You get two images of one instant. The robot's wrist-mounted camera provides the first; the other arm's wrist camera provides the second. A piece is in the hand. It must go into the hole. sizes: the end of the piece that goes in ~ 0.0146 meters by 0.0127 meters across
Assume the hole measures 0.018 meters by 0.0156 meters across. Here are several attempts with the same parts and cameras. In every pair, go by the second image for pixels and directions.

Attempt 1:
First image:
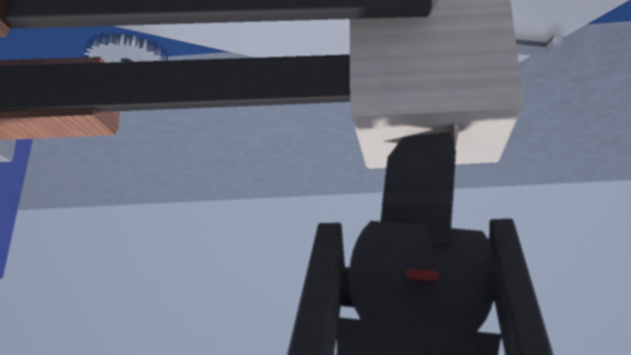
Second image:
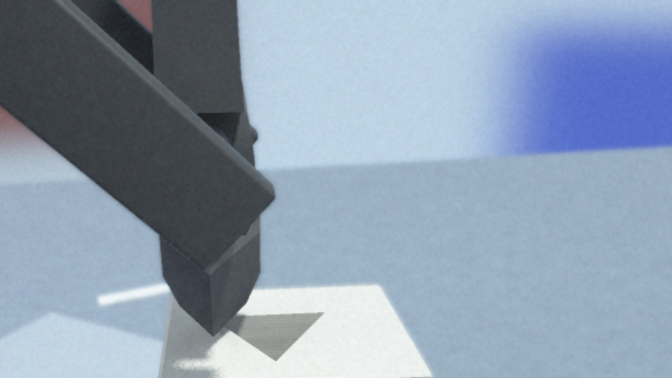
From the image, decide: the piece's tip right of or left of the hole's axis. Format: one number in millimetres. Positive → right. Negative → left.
-8
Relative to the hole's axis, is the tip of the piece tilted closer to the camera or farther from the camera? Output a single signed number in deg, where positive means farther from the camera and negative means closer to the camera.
+8

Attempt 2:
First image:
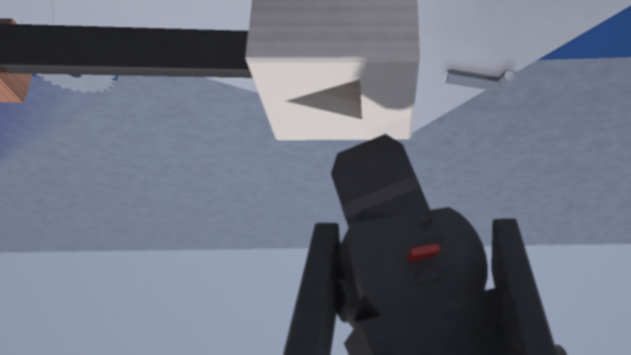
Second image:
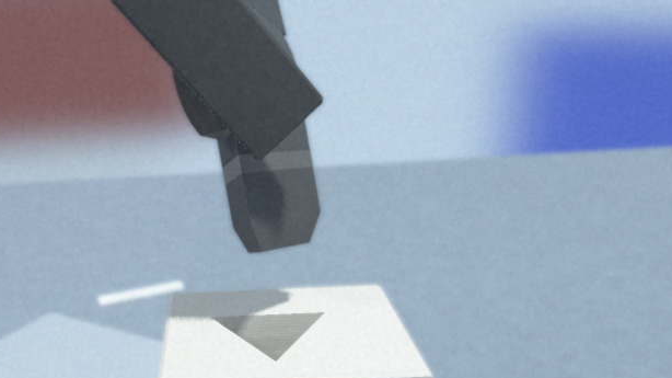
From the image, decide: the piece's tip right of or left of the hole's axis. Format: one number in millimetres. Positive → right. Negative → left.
+1
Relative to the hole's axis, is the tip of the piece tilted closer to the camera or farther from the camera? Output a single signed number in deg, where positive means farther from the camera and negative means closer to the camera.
-18

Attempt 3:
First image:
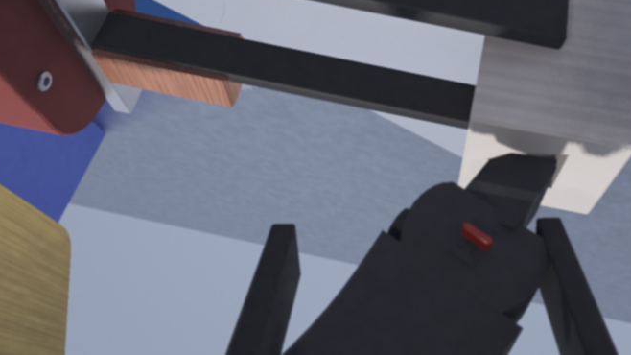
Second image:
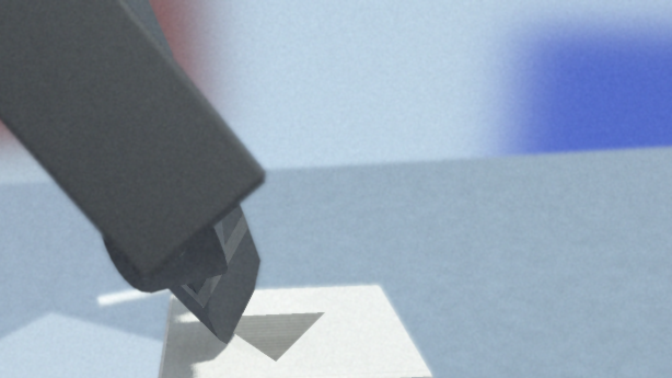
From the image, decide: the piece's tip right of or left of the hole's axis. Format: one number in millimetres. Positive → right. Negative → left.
-7
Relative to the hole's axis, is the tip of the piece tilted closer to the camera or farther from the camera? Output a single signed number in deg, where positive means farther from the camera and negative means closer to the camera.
+25

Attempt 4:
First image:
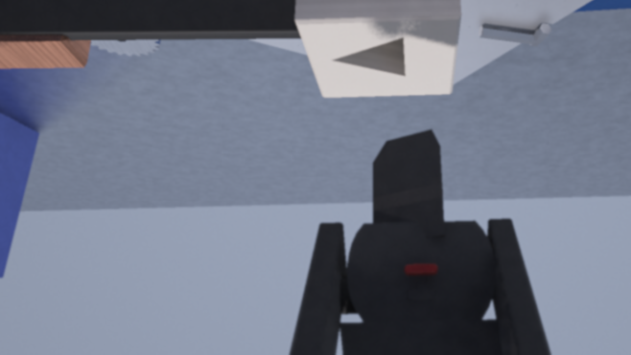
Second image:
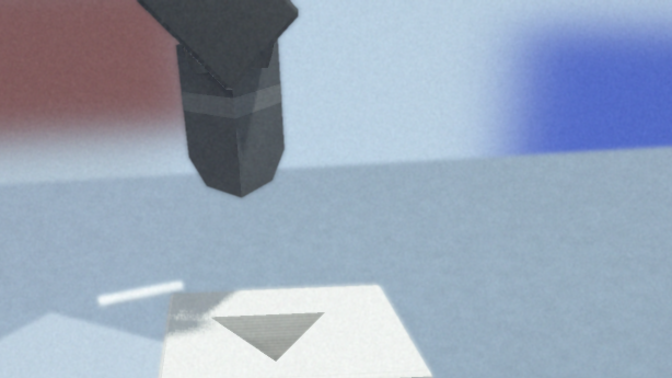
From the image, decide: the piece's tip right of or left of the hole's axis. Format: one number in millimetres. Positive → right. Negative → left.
-4
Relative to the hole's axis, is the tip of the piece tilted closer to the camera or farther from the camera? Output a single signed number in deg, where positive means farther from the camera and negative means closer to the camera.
0

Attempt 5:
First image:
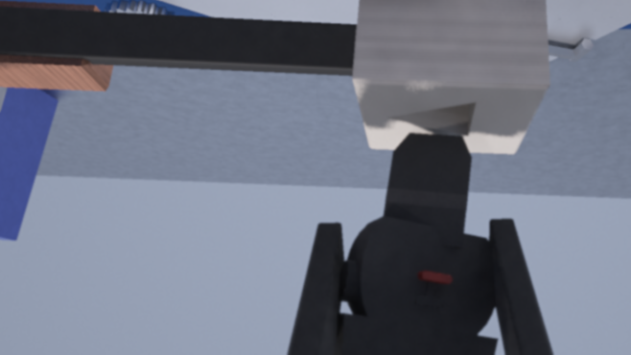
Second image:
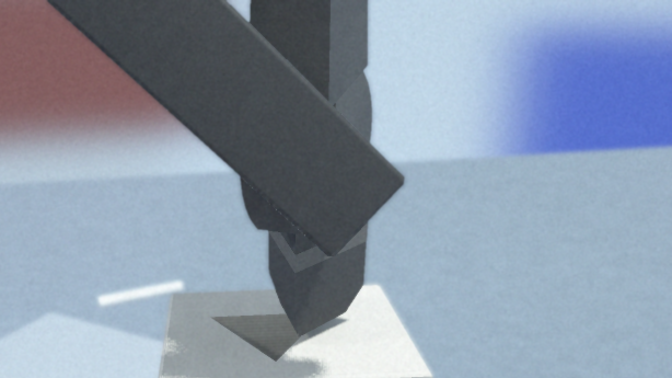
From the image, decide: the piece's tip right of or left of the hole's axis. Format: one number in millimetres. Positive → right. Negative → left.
+6
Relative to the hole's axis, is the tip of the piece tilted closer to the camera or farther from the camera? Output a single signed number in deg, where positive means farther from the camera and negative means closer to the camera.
+6

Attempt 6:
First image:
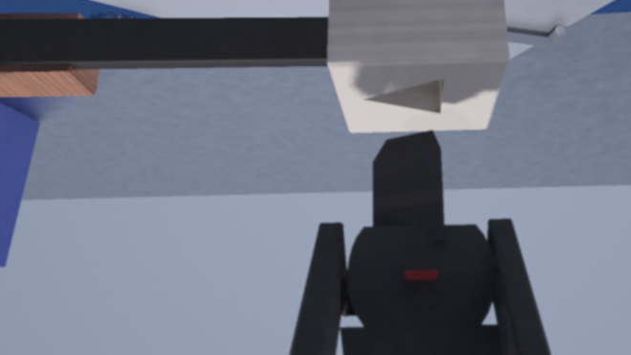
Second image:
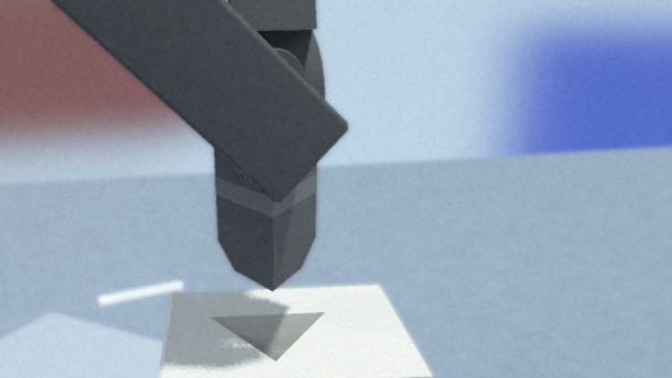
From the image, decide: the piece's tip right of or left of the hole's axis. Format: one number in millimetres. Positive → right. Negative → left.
0
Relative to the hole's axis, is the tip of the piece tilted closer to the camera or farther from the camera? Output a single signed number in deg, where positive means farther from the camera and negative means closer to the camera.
0
